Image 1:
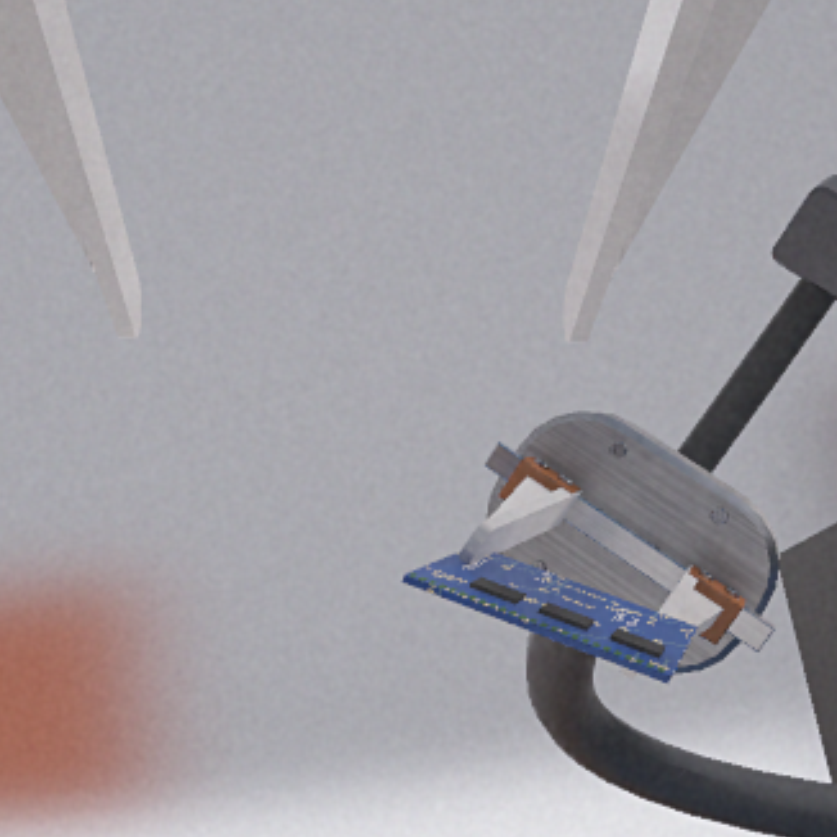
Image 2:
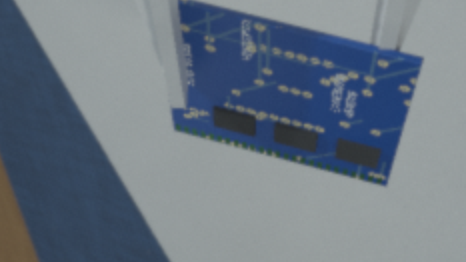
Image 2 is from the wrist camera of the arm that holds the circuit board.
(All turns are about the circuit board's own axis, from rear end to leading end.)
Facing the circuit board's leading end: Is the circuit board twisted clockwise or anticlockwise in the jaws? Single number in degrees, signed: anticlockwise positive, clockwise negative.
15
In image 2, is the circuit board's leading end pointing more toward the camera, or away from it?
away
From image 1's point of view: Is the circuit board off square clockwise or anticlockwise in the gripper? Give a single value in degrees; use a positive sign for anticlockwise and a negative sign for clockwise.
15
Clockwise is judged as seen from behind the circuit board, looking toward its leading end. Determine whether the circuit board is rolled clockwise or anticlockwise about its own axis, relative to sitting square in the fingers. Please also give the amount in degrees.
15° clockwise
